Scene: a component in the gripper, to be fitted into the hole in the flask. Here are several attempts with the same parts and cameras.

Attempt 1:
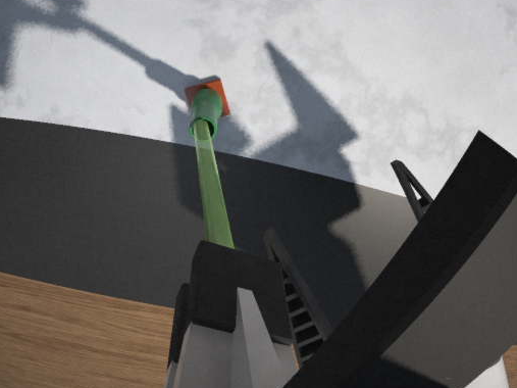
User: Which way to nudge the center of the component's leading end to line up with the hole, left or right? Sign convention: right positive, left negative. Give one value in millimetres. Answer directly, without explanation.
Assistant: +1.5
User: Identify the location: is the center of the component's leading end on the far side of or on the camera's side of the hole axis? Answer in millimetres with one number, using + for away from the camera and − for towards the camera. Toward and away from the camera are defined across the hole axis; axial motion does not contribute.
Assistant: -2.1

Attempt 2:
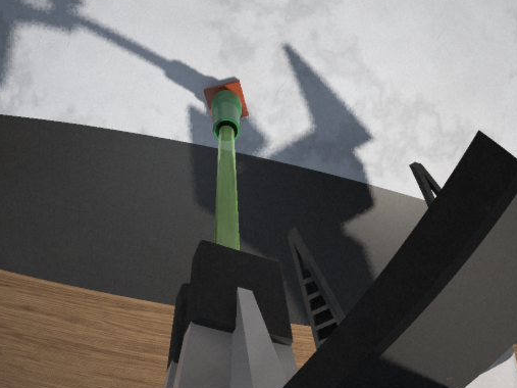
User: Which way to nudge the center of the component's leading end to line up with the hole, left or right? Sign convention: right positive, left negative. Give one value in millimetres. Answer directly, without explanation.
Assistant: 0.0
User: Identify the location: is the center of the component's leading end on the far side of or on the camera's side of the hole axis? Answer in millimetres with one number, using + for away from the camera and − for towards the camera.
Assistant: 0.0
